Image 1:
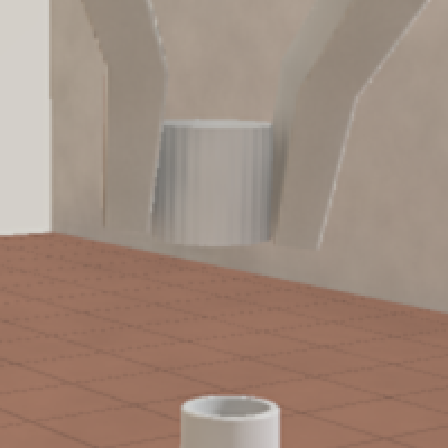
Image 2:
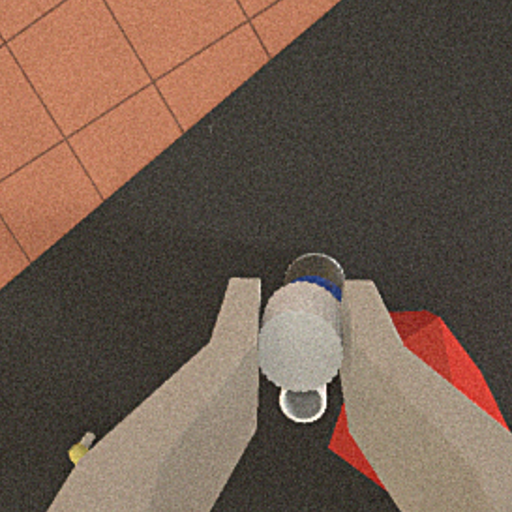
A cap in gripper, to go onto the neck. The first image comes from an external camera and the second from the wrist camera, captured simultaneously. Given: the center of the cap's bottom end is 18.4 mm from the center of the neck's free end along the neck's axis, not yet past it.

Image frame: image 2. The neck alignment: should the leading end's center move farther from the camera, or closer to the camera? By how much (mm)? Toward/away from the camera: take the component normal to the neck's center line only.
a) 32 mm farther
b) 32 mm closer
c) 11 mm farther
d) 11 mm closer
a
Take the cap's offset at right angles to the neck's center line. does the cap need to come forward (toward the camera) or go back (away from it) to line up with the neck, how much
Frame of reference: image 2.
back, 32 mm
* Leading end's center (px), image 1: (211, 237)
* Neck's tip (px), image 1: (230, 406)
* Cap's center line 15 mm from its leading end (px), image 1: (212, 137)
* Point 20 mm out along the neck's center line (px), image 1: (232, 256)
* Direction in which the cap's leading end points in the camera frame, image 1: [-0.02, 0.98, 0.18]
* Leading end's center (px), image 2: (303, 318)
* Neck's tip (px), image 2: (302, 401)
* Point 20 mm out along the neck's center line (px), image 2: (298, 445)
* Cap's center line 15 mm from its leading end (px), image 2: (299, 347)
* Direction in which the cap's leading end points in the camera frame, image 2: [0.13, -0.21, 0.97]
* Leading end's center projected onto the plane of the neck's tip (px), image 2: (306, 291)
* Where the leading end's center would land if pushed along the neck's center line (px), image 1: (209, 356)
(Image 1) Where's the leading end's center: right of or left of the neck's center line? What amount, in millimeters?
Left, 3 mm
